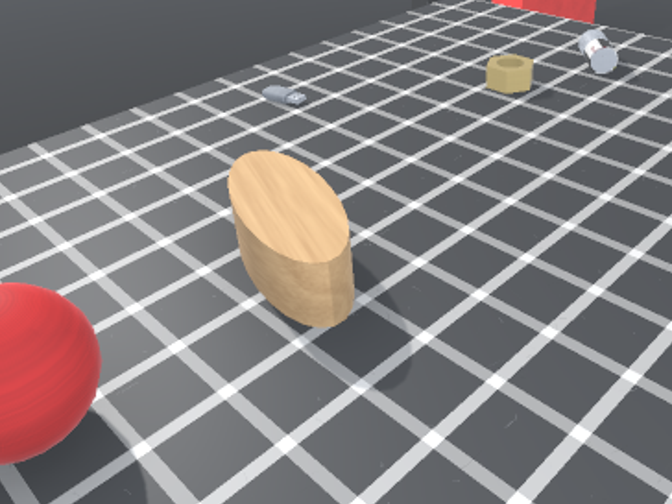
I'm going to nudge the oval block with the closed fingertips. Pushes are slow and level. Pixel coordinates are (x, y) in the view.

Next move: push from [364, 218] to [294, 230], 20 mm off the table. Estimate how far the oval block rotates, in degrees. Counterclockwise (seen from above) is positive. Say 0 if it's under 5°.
0

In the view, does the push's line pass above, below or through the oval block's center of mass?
Through it

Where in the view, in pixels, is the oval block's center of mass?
[288, 229]

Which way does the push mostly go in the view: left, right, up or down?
left
